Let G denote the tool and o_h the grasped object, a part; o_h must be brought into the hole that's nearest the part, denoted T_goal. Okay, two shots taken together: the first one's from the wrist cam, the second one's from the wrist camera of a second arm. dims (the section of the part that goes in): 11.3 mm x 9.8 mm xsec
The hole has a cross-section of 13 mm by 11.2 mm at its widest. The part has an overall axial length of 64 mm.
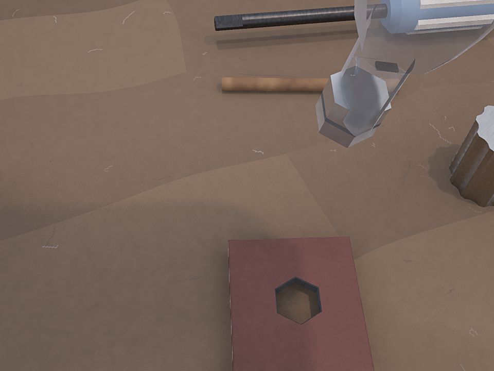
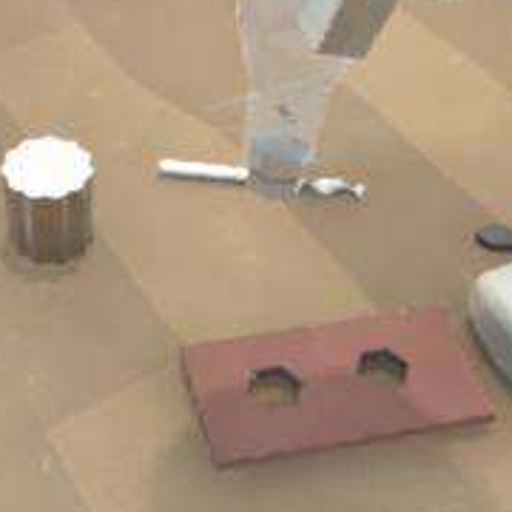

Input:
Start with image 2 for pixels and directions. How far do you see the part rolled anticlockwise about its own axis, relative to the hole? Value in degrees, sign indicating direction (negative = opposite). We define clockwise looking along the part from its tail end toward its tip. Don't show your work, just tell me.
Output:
0
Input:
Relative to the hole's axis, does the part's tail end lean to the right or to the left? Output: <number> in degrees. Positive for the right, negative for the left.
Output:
1
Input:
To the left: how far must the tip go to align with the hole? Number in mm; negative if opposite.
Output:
-6.7
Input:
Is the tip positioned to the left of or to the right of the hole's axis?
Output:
left
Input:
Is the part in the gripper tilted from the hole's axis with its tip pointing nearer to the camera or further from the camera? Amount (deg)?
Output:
nearer, 11 degrees
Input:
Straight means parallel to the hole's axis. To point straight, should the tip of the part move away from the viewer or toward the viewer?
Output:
away
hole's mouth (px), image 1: (298, 300)
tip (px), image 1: (342, 122)
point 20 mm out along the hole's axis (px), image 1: (308, 264)
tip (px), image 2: (273, 186)
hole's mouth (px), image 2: (275, 386)
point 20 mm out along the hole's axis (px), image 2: (284, 330)
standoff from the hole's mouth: 61.4 mm
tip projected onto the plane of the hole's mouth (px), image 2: (245, 386)
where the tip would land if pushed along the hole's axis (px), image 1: (301, 276)
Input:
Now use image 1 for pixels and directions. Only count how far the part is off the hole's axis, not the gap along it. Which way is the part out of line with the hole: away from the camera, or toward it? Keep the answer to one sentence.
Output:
It is out of line away from the camera.
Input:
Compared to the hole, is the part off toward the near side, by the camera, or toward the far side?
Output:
Toward the far side, 6.7 mm.
